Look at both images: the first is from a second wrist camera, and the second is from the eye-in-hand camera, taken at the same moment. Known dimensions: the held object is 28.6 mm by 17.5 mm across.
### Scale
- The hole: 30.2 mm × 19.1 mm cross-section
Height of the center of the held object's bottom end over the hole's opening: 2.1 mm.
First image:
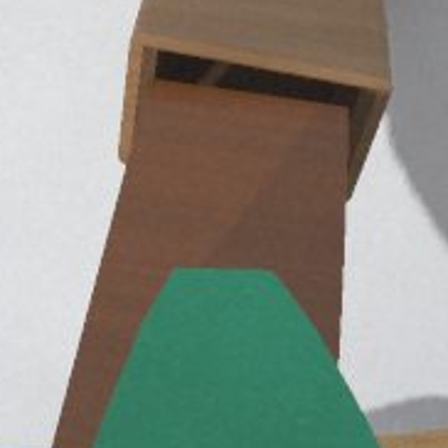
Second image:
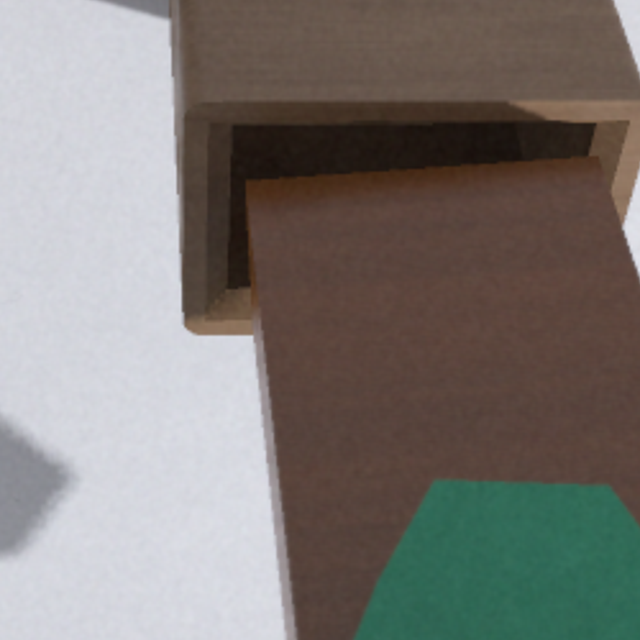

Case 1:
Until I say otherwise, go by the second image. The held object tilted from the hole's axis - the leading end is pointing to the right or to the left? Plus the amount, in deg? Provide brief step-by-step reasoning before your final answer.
Leading end at [417, 241]
20 mm back along its center line: [457, 424]
If it were straight, that would be at [452, 426]
The difference has a component of 4.9 px to the right
At about 13.2 px/mm, that's 4.9 / 13.2 = 0.4 mm
Its tail end leans asin(0.4 / 20) = 1° that way, so its leading end points to the left
Final answer: left, 1 degree

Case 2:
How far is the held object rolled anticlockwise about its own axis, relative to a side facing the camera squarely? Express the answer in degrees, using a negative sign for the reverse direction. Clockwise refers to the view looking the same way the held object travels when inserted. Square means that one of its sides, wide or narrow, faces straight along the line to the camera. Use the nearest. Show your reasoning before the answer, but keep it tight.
Across its leading end, its midline runs from [256, 253] to [576, 229]
Square to the camera, that would run from [260, 275] to [577, 207]
So it's rolled about 11° clockwise
Final answer: -11

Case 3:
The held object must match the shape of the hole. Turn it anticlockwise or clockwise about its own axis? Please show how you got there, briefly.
Across its leading end, its midline runs from [256, 253] to [576, 229]
Matched to the hole, that would run from [256, 245] to [574, 237]
So it's rolled about 4° anticlockwise
Final answer: clockwise
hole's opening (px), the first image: [248, 124]
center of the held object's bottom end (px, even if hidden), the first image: [243, 133]
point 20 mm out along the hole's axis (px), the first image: [236, 225]
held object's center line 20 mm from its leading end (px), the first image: [227, 236]
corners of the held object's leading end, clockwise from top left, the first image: [154, 79], [343, 107], [324, 183], [150, 157]
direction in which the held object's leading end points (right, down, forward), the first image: [0.18, -0.73, 0.66]
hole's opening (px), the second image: [408, 224]
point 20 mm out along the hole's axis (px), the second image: [441, 406]
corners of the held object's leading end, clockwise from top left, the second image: [252, 181], [588, 157], [565, 295], [259, 320]
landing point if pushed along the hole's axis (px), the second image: [414, 224]
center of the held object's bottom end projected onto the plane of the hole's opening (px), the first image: [244, 124]

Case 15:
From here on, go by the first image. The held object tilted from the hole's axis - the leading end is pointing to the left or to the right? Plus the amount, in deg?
right, 1 degree
